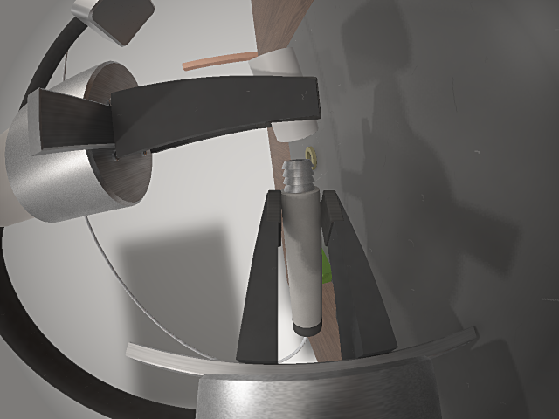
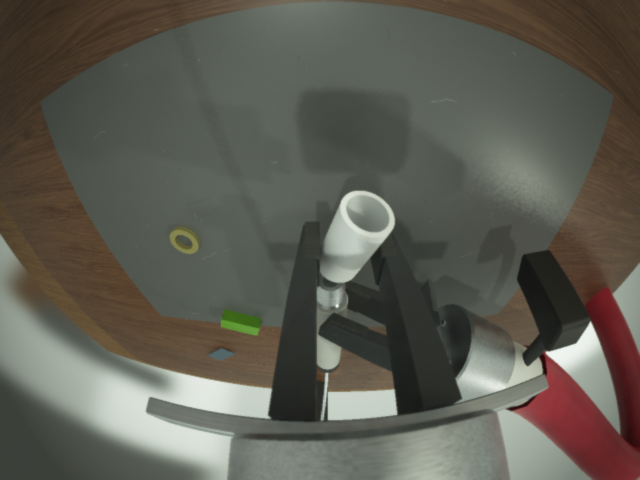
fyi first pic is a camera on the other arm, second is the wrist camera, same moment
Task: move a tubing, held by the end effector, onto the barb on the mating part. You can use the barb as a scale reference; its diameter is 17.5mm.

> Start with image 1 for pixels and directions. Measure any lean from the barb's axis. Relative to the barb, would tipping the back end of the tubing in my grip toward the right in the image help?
Yes
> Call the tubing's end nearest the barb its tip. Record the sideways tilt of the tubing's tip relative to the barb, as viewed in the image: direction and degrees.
Right, 12°
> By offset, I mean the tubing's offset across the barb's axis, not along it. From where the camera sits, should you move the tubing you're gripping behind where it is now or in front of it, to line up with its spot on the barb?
Behind
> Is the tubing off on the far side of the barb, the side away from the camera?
No
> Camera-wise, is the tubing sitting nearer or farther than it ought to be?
nearer
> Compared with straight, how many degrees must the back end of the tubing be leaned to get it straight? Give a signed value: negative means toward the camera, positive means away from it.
+18°
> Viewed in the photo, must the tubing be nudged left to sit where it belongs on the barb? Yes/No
Yes
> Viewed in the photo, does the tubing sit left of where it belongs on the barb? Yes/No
No
